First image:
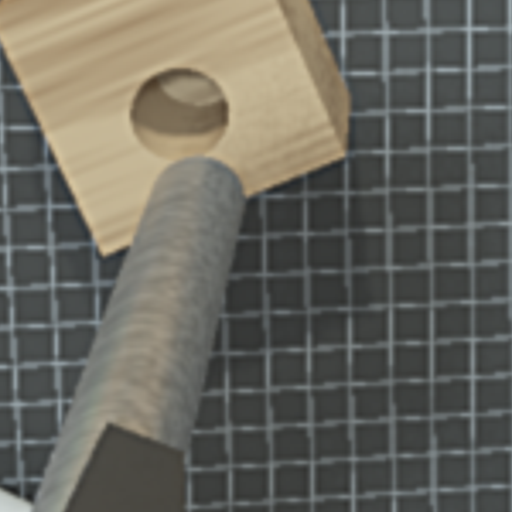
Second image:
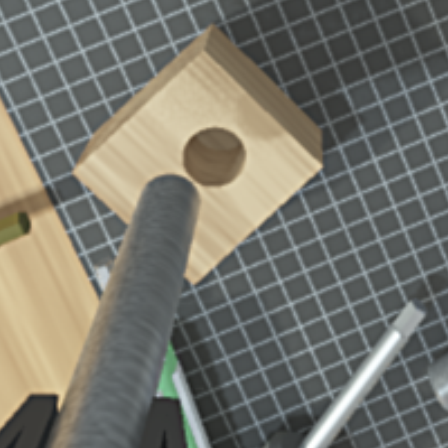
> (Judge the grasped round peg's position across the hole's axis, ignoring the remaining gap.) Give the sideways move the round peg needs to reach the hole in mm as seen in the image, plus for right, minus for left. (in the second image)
+8 mm
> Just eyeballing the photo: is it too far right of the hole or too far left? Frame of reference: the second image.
It's too far left.
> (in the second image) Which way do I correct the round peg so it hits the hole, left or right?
right
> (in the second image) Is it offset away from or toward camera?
Toward
